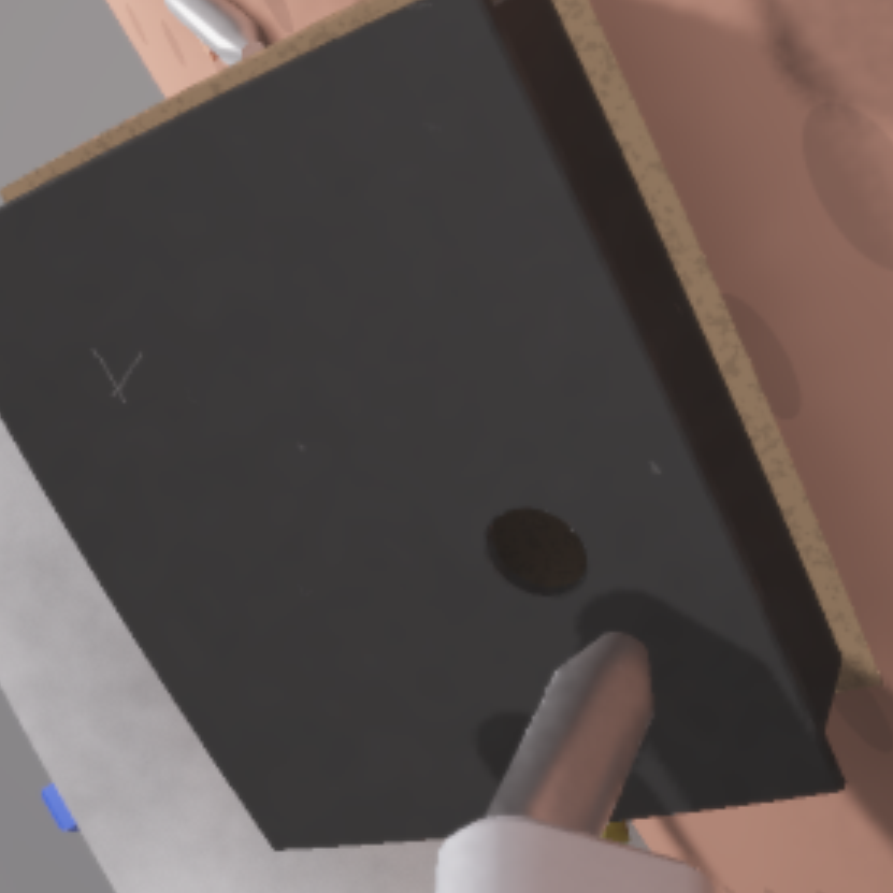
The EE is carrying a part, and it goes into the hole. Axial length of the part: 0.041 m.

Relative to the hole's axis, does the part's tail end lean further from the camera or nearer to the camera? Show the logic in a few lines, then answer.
If it were straight, the part would be seen about 42° from end-on
It's seen about 54° from end-on
Its tail end leans 54 - 42 = 12° further from the camera, so its leading end points nearer to the camera
So: Further
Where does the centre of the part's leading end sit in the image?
[623, 649]
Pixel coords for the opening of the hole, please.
[535, 554]
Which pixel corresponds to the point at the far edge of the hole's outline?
[518, 590]
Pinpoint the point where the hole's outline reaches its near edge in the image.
[553, 517]
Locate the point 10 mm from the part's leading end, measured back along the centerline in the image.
[586, 733]
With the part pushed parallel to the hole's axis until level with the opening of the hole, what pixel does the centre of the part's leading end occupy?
[648, 595]
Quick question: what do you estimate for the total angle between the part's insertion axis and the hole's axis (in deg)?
13
